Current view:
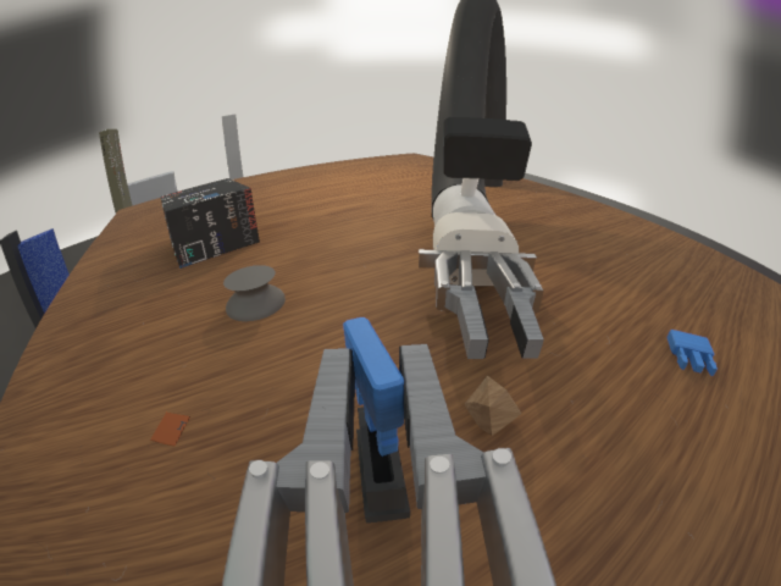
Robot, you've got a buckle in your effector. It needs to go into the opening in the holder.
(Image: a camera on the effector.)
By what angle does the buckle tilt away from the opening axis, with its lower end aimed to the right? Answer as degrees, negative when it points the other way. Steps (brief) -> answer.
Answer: Lower end at (376, 424)
30 mm back along its center line: (371, 367)
If it were straight, that would be at (371, 369)
The difference has a component of 0.3 px to the left
At about 2.92 px/mm, that's 0.3 / 2.92 = 0.1 mm
Its tail end leans asin(0.1 / 30) = 0° that way
Answer: 0

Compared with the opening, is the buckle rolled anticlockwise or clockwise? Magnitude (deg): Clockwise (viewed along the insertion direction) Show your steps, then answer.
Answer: Across its lower end, its midline runs from (368, 426) to (383, 421)
Matched to the opening, that would run from (367, 424) to (384, 423)
So it's rolled about 13° anticlockwise
Answer: 13 degrees anticlockwise

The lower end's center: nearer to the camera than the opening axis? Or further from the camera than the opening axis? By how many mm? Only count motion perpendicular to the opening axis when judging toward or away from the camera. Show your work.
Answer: Lower end at (376, 424), opening at (378, 444)
Gap along the axis ≈ 6.1 mm
Pushed straight in, it lands at (376, 432)
Its miss has a component of 11.6 px further from the camera
Scale that way ≈ 1.95 px/mm
Offset = 11.6 / 1.95 = 5.9 mm
Answer: 5.9 mm further

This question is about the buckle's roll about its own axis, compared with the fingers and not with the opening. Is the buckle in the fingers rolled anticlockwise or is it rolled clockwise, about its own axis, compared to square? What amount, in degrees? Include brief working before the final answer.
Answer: Across its lower end, its midline runs from (368, 426) to (383, 421)
Square in the fingers, that would run from (367, 424) to (384, 423)
So it's rolled about 17° anticlockwise
Answer: 17 degrees anticlockwise

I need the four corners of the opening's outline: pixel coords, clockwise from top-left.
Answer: (365, 411), (383, 410), (395, 481), (373, 483)

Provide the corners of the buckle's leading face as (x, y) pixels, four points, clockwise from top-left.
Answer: (356, 400), (371, 396), (398, 450), (381, 456)

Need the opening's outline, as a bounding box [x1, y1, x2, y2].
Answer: [365, 410, 395, 483]

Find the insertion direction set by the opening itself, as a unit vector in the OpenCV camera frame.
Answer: [0.02, 0.86, 0.51]

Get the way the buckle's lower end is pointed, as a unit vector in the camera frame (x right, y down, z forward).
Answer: [0.03, 0.88, 0.48]

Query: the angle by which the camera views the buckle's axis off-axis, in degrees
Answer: 40
